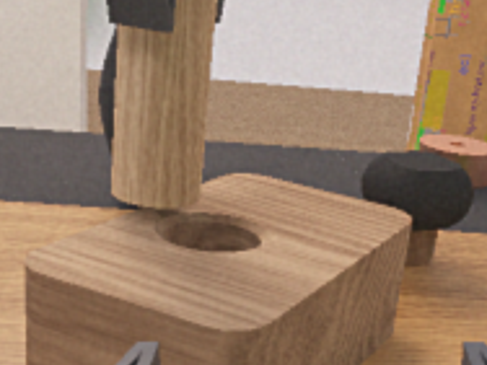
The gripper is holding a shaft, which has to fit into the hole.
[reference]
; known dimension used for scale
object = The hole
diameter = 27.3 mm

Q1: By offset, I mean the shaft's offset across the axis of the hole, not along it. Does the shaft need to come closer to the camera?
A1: Yes.
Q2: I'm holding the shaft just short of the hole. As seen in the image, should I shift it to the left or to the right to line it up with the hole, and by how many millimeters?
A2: To the right, 16 mm
